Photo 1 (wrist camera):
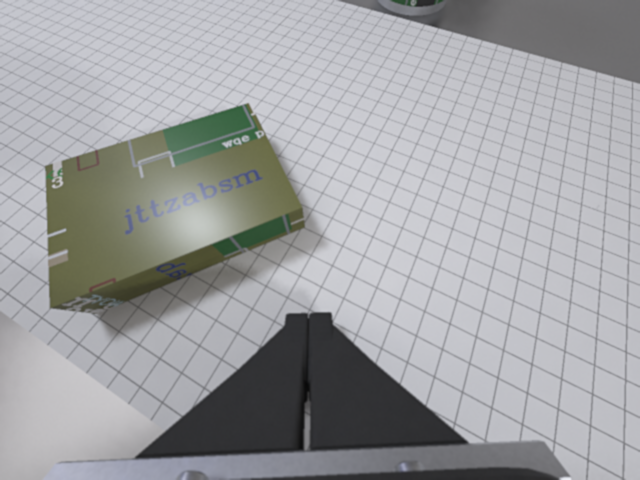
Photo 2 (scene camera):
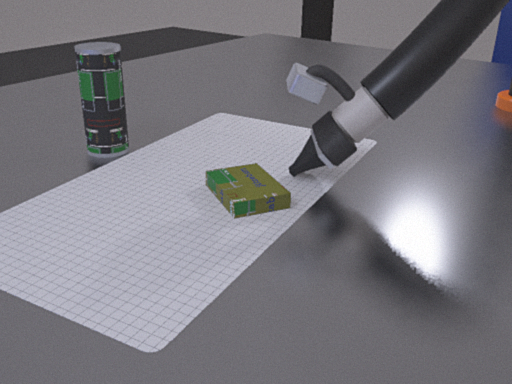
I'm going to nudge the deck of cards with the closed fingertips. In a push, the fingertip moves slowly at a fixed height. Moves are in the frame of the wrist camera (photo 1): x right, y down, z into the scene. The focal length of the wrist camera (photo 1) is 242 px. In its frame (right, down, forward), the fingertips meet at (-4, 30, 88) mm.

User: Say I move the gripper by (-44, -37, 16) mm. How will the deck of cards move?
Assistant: It slides along with almost no turn.
